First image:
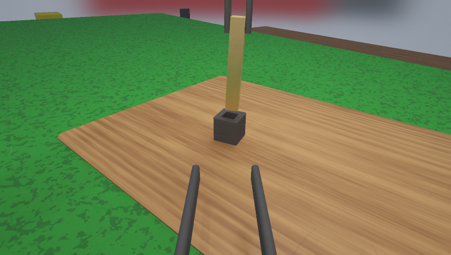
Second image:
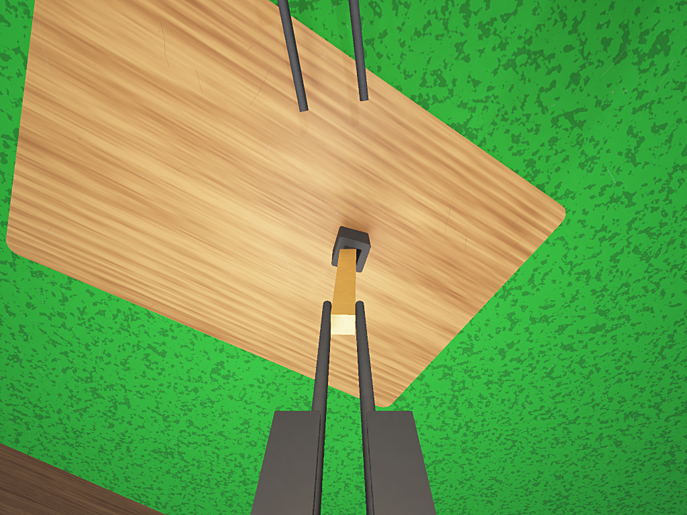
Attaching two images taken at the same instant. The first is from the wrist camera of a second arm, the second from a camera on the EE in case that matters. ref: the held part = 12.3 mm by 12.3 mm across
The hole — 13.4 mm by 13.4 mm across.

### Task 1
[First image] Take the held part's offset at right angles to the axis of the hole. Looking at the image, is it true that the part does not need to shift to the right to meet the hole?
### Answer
Yes
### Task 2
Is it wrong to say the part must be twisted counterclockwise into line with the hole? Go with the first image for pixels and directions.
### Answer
Yes
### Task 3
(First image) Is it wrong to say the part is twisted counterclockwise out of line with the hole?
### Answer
No
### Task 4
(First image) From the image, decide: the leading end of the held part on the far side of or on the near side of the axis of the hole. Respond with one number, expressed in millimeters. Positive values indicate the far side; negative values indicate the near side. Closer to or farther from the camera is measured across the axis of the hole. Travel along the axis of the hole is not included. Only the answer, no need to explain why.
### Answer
-3.9
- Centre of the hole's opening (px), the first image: (230, 115)
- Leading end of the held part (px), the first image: (232, 108)
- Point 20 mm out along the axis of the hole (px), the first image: (230, 96)
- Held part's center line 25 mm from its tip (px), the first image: (233, 83)
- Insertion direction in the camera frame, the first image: [-0.01, 0.88, 0.48]
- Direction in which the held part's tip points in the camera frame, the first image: [-0.05, 0.87, 0.49]
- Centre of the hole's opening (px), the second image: (350, 255)
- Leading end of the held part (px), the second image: (347, 256)
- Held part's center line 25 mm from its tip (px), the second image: (346, 271)
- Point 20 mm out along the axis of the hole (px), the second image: (351, 266)
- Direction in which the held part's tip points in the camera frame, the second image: [0.04, -0.42, 0.91]
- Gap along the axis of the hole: 9.6 mm
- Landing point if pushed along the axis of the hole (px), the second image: (347, 251)
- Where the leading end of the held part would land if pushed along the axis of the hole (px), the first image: (232, 116)
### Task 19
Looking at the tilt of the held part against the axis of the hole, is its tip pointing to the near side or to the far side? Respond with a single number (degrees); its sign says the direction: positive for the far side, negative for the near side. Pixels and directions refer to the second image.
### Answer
0
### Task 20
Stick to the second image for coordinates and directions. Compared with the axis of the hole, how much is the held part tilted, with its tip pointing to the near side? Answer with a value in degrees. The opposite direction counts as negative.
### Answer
0
